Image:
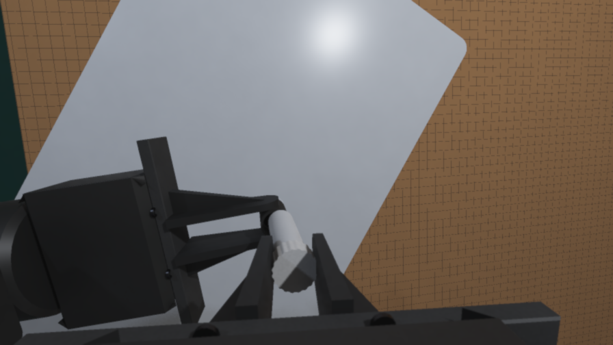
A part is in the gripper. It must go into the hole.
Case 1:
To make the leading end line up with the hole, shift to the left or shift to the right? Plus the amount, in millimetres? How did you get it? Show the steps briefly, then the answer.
Leading end at (280, 221), hole at (275, 224)
Gap along the axis ≈ 3.2 mm
Pushed straight in, it lands at (280, 219)
Its miss has a component of 5.6 px to the right
Scale that way ≈ 1.91 px/mm
Offset = 5.6 / 1.91 = 2.9 mm
Final answer: 2.9 mm left
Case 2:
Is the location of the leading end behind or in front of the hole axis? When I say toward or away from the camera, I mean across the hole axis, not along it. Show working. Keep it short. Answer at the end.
Leading end at (280, 221), hole at (275, 224)
Gap along the axis ≈ 3.2 mm
Pushed straight in, it lands at (280, 219)
Its miss has a component of 3.5 px toward the viewer
Scale that way ≈ 1.81 px/mm
Offset = 3.5 / 1.81 = 1.9 mm
Final answer: In front
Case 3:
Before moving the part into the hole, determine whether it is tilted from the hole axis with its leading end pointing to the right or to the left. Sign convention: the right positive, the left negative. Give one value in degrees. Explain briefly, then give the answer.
Leading end at (280, 221)
50 mm back along its center line: (293, 264)
If it were straight, that would be at (293, 265)
The difference has a component of 0.0 px to the left
At about 2.82 px/mm, that's 0.0 / 2.82 = 0.0 mm
Its back end leans asin(0.0 / 50) = 0° that way
Final answer: 0
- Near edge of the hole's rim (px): (272, 212)
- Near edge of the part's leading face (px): (277, 211)
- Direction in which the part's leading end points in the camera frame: [-0.17, -0.15, 0.97]
